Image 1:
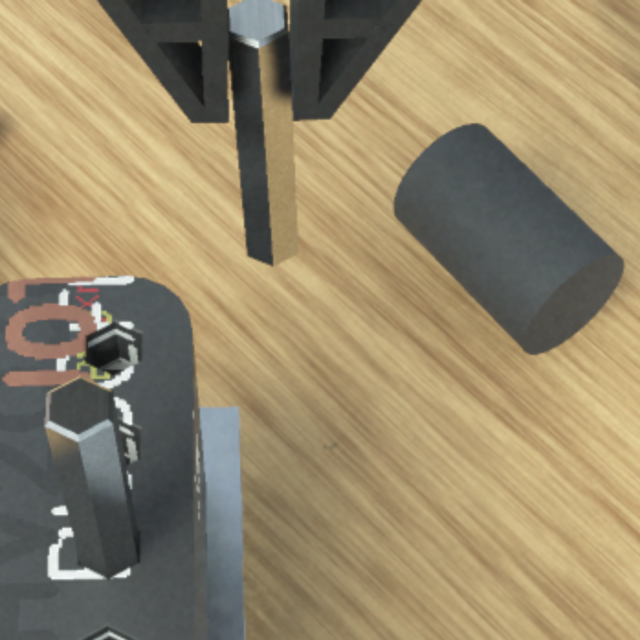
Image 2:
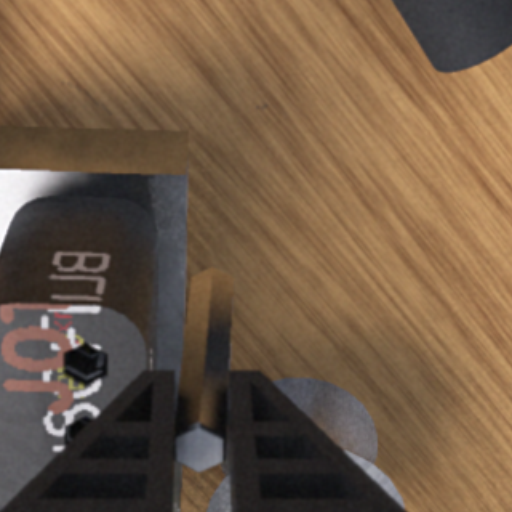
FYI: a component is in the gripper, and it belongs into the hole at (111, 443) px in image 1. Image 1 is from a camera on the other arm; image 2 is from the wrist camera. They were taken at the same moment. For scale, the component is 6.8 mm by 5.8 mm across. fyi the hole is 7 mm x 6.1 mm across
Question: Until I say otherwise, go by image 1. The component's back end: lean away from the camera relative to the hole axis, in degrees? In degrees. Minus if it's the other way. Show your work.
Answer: Tip at (272, 244)
30 mm back along its center line: (259, 58)
If it were straight, that would be at (270, 53)
The difference has a component of 3.7 px toward the camera
At about 7.77 px/mm, that's 3.7 / 7.77 = 0.5 mm
Its back end leans asin(0.5 / 30) = 1° that way, so its tip points away from the camera
So: -1
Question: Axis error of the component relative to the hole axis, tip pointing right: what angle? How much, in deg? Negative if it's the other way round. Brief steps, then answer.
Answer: Tip at (272, 244)
30 mm back along its center line: (259, 58)
If it were straight, that would be at (270, 53)
The difference has a component of 11.8 px left
At about 10.32 px/mm, that's 11.8 / 10.32 = 1.1 mm
Its back end leans asin(1.1 / 30) = 2° that way, so its tip points right
So: 2
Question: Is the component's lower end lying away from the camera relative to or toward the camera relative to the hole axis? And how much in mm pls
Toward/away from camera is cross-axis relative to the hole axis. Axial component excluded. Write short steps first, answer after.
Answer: Image 1: tip at (272, 244), hole at (111, 443)
Image 2: tip at (212, 286), hole at (86, 437)
Let g be the gap along the axis, d the offset away from image 1's camera, and s the offset to the right in image 1
s ≈ 19.4 mm
In image 1 it looks 18.8 mm out along the axis: 0.51 g + 0.85 d - 0.1 s = 18.8
In image 2 it looks -22.2 mm out along the axis: 0.59 g - 0.79 d - 0.18 s = -22.2
Solving: g = 0.5 mm, d = 24.1 mm
So: away, 24.1 mm
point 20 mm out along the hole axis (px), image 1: (91, 336)
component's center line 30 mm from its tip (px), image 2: (201, 419)
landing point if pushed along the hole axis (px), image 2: (212, 285)
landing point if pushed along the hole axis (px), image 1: (272, 246)
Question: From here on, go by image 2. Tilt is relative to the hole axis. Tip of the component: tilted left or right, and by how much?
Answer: Right by 2°
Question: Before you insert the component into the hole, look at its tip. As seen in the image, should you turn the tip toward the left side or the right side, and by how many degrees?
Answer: The left side, 2 degrees
